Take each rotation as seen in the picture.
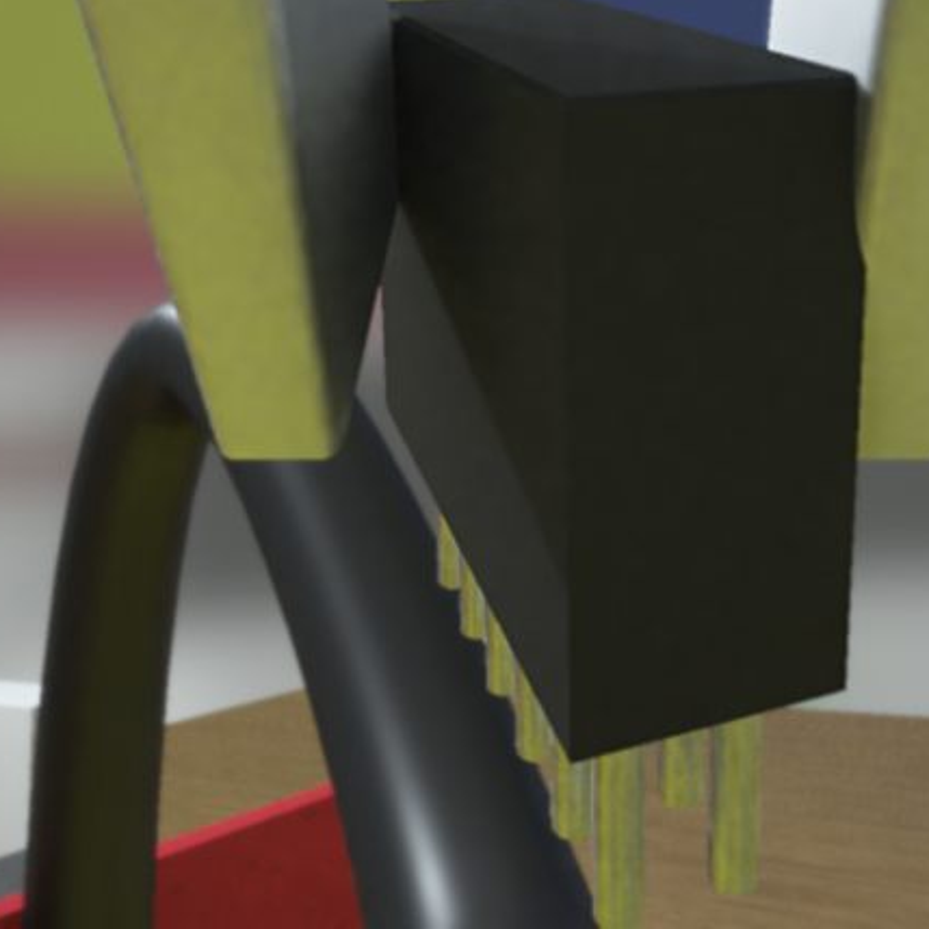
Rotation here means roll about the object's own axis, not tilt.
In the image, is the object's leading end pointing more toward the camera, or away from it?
Away
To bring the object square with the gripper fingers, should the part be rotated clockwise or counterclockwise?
Clockwise
